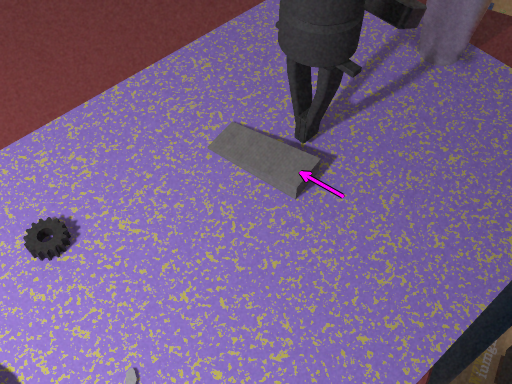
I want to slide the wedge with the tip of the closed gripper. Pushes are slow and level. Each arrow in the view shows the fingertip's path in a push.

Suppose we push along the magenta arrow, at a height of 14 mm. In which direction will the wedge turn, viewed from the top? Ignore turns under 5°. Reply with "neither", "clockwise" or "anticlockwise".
neither
